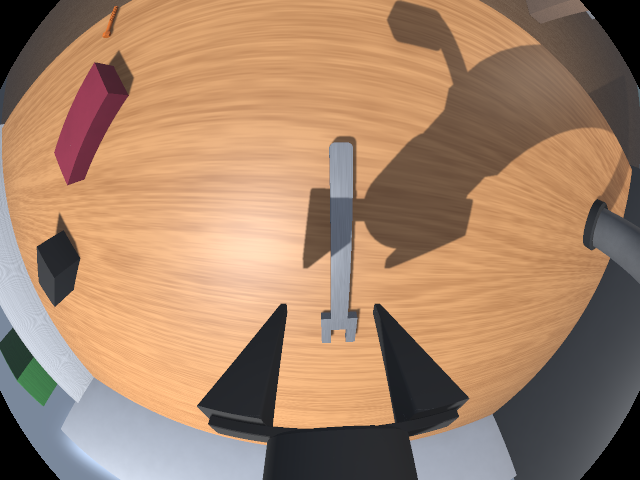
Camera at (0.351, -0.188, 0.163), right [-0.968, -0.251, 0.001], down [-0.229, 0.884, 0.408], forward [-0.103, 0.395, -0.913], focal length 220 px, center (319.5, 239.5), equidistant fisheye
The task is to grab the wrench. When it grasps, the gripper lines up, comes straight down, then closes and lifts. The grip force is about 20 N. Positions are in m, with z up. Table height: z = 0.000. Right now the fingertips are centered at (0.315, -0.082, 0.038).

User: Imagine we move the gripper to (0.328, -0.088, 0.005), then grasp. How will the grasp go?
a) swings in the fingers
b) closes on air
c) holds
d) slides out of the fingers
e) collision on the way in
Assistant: c

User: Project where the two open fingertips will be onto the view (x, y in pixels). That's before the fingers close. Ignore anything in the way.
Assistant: (278, 273) and (355, 274)

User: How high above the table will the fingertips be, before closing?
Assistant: 0.005 m

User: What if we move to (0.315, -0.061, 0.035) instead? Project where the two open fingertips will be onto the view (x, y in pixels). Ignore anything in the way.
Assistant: (283, 323) and (363, 323)
